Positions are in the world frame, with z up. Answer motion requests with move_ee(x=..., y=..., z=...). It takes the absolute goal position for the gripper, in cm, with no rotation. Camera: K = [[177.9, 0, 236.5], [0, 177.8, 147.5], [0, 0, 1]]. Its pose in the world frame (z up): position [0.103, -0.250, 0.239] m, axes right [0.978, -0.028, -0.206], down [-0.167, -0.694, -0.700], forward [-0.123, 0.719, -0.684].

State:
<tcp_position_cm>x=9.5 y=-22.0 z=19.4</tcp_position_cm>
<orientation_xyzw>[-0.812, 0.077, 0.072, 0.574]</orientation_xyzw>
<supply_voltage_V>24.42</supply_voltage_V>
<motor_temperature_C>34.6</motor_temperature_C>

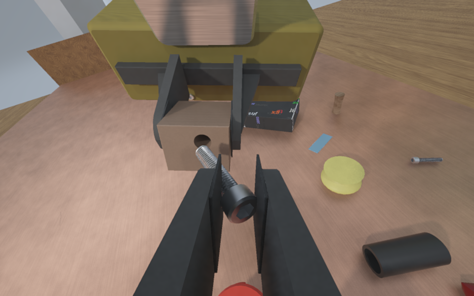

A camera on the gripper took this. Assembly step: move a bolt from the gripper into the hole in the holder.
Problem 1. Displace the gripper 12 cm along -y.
move_ee(x=9.5, y=-34.0, z=19.4)

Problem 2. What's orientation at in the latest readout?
[-0.812, 0.077, 0.072, 0.574]
